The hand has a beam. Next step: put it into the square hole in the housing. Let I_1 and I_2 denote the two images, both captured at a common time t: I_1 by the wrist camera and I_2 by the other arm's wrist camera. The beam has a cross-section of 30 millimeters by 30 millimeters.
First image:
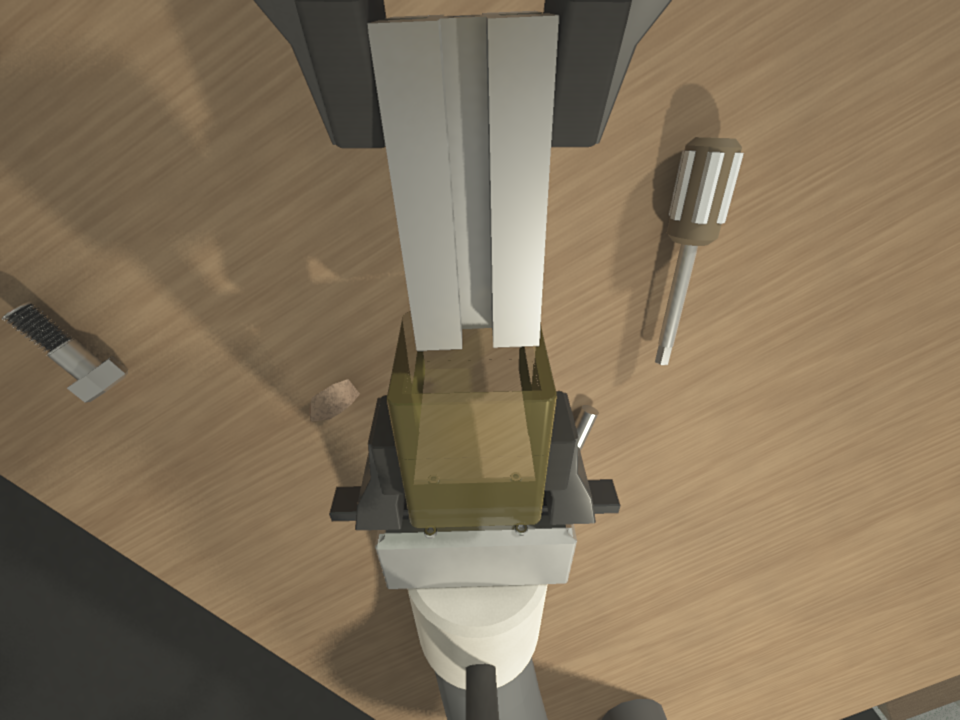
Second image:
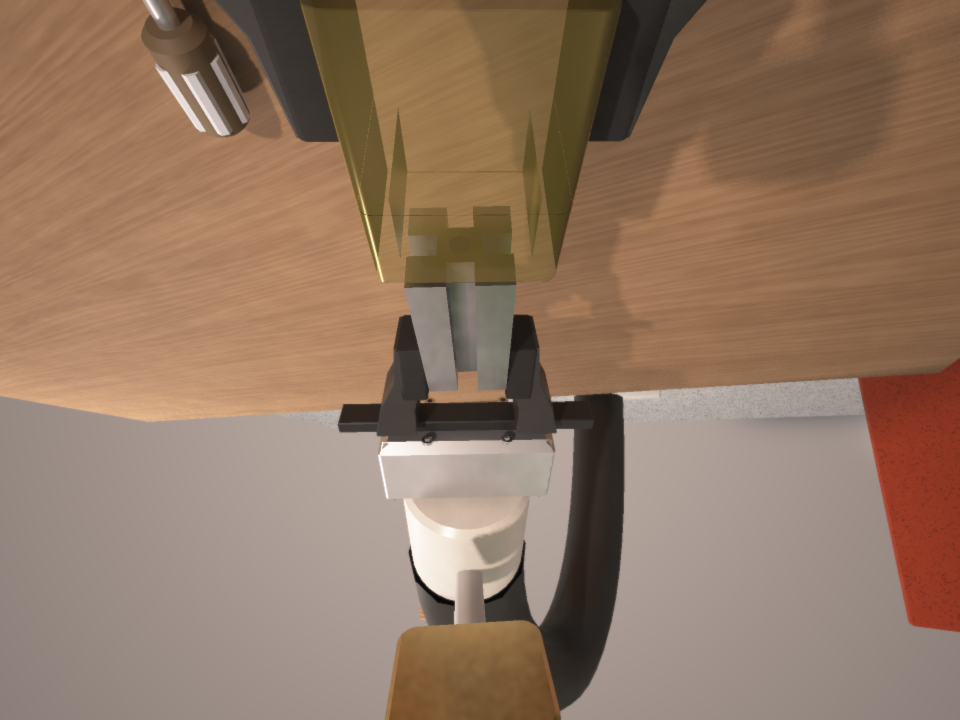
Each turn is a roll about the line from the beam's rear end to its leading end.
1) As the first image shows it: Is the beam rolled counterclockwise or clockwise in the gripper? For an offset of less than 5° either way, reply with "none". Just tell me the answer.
none
